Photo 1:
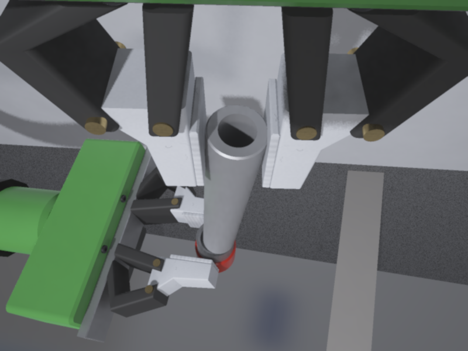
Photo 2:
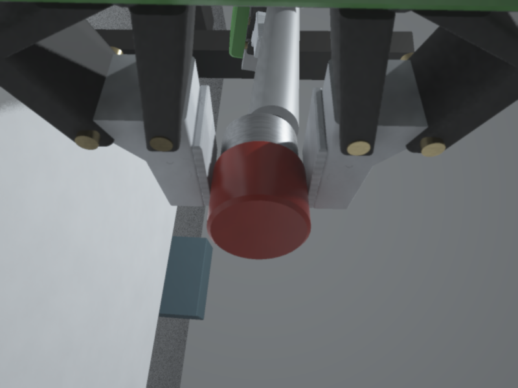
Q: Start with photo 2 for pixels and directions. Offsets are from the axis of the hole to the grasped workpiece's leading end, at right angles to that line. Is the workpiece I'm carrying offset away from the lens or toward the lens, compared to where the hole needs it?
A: It's offset away from the lens.
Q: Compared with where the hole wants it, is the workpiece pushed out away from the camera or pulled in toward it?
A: Pushed out
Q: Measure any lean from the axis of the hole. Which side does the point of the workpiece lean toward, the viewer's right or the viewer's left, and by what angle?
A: The viewer's left, 4°
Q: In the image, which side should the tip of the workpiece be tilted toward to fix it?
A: Right
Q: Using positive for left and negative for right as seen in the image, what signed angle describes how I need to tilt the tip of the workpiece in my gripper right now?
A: -4°
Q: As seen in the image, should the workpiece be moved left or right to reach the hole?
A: Left
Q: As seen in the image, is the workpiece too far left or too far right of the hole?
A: Too far right
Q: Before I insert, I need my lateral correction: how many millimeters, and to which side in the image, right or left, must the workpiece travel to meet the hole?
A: 4.0 mm, left
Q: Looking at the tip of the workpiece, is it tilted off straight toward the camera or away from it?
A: Toward
